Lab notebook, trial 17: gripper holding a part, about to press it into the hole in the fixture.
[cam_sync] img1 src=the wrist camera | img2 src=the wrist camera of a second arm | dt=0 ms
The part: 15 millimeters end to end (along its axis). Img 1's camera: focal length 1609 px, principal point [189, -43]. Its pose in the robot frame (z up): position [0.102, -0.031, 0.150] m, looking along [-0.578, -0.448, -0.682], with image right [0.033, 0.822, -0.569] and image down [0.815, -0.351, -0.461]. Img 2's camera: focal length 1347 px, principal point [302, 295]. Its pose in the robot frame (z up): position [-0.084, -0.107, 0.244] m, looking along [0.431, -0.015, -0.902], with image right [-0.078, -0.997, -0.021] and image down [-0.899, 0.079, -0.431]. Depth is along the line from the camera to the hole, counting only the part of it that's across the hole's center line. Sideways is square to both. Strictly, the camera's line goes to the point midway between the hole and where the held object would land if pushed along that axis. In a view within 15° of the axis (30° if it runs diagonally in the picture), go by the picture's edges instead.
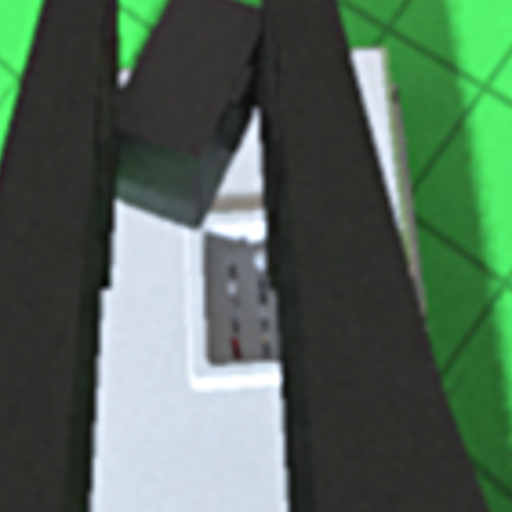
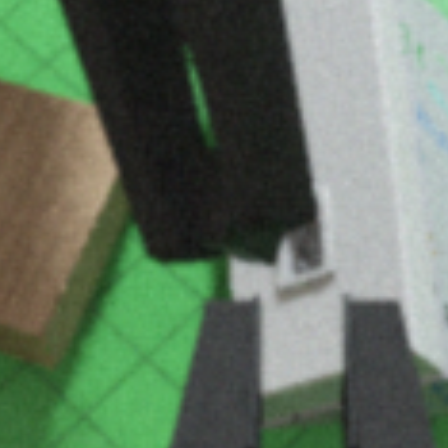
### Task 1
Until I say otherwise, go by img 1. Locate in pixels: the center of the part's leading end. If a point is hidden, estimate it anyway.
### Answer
[188, 153]

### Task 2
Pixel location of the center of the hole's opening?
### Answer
[245, 292]

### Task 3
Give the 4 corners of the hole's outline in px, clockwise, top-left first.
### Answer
[200, 227], [283, 220], [294, 361], [206, 367]

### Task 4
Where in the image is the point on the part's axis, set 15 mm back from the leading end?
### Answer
[188, 67]

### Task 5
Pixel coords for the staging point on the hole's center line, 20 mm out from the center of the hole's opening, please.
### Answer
[228, 203]

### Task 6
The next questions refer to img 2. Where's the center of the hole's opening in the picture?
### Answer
[301, 237]

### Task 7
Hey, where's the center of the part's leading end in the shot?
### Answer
[270, 224]

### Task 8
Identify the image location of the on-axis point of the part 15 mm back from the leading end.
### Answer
[216, 194]

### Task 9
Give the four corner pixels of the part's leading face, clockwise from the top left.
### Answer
[263, 182], [300, 184], [277, 267], [240, 263]

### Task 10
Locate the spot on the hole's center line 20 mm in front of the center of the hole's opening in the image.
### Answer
[245, 194]

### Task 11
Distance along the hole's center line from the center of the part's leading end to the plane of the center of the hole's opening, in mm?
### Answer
18.3 mm

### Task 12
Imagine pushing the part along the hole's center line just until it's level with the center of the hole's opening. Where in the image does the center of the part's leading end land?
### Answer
[320, 262]

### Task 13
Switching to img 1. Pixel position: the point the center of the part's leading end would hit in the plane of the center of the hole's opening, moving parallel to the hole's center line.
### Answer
[207, 236]

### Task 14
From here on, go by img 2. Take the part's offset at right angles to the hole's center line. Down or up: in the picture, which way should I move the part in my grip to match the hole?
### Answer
up

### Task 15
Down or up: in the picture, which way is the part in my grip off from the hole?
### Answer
down

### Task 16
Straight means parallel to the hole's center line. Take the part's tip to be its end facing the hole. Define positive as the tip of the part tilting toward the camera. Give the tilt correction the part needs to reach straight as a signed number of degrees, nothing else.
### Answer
-3

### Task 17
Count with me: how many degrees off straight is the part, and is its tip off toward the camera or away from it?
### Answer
3 degrees, toward the camera.

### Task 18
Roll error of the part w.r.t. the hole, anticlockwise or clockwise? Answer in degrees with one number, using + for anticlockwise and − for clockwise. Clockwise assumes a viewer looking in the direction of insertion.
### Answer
-25

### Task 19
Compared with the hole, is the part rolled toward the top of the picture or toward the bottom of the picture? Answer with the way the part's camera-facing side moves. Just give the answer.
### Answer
Down

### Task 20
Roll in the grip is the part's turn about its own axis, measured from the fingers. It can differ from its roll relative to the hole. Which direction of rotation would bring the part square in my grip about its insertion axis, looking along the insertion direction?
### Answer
Counterclockwise

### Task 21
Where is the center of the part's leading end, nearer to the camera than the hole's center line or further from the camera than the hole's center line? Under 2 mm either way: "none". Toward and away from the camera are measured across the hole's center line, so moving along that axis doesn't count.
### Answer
Nearer

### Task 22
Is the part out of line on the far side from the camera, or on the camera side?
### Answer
On the camera side, 7.2 mm.

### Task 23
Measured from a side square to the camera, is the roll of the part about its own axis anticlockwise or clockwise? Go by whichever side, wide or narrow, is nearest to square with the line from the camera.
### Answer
Anticlockwise

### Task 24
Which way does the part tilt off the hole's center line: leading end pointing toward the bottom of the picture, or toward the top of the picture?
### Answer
Up

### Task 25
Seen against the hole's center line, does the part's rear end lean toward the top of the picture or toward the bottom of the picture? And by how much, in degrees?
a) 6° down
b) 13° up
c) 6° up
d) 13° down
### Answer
a

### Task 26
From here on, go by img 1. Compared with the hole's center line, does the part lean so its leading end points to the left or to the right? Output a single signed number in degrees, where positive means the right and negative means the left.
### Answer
-6

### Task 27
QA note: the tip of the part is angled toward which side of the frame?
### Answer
Left
